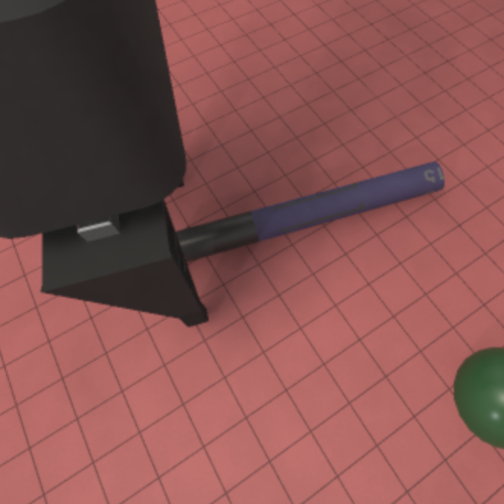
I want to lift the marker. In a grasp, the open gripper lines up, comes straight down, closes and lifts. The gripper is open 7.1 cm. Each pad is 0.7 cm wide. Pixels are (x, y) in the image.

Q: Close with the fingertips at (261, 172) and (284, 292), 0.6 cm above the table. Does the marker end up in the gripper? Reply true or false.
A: true
